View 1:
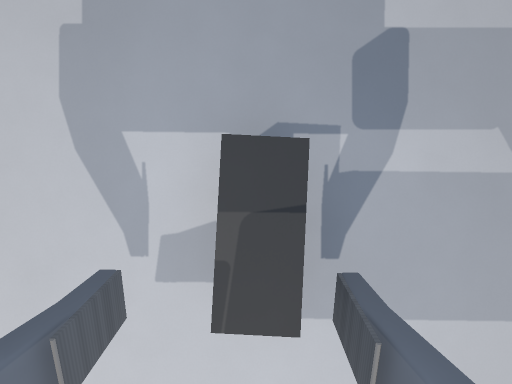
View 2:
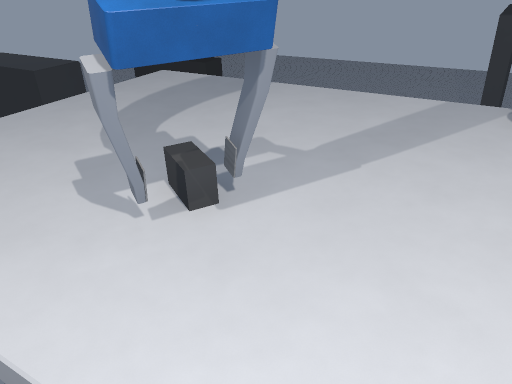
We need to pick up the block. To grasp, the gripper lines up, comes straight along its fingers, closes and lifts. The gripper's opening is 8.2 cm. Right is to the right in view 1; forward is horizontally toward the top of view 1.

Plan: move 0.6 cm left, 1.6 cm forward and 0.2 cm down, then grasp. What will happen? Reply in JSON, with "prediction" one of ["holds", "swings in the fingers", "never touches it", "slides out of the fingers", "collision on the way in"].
{"prediction": "holds"}
